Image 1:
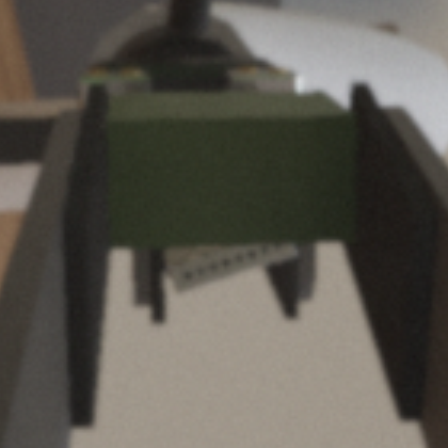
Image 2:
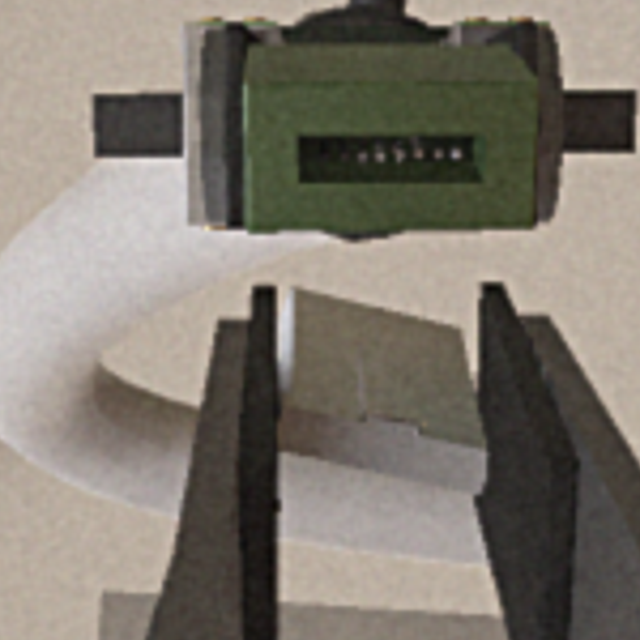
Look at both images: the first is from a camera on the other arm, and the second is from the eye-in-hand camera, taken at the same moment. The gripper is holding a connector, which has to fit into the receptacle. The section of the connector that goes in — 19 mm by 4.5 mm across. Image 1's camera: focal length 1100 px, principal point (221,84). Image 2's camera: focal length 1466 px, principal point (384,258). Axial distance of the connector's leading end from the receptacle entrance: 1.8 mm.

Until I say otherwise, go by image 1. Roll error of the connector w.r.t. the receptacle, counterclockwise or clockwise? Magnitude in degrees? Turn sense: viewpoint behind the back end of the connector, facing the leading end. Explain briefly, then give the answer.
Across its leading end, its midline runs from (172,280) to (292,241)
Matched to the receptacle, that would run from (169,262) to (295,258)
So it's rolled about 16° clockwise
Final answer: 16° clockwise
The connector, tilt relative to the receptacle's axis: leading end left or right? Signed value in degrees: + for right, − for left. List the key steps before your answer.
Leading end at (232,260)
10 mm back along its center line: (227,253)
If it were straight, that would be at (226,242)
The difference has a component of 0.2 px right
At about 6.29 px/mm, that's 0.2 / 6.29 = 0.0 mm
Its back end leans asin(0.0 / 10) = 0° that way
Final answer: 0
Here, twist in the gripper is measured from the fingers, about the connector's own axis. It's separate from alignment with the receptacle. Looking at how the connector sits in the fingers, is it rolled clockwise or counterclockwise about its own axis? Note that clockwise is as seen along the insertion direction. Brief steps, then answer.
Across its leading end, its midline runs from (172,280) to (292,241)
Square in the fingers, that would run from (169,262) to (295,258)
So it's rolled about 16° clockwise
Final answer: Clockwise
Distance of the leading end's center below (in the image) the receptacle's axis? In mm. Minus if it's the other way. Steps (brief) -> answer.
Leading end at (232,260), receptacle at (217,147)
Gap along the axis ≈ 1.8 mm
Pushed straight in, it lands at (233,264)
Its miss has a component of 117.4 px toward the bottom of the picture
Scale that way ≈ 6.67 px/mm
Offset = 117.4 / 6.67 = 17.6 mm
Final answer: 17.6
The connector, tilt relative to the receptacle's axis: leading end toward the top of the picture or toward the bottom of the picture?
Up
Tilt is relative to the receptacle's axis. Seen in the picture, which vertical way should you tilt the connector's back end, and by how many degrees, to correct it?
Up, 10°
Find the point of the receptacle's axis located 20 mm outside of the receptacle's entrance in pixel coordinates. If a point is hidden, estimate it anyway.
(208,124)
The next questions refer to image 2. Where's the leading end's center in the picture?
(370,323)
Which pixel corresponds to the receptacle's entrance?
(392,159)
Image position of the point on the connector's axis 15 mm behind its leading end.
(378,399)
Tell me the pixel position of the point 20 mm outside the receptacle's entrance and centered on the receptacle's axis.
(406,210)
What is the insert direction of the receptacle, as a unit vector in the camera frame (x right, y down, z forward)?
[-0.06, -0.30, 0.95]
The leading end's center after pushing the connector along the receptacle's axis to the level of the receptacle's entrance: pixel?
(370,317)
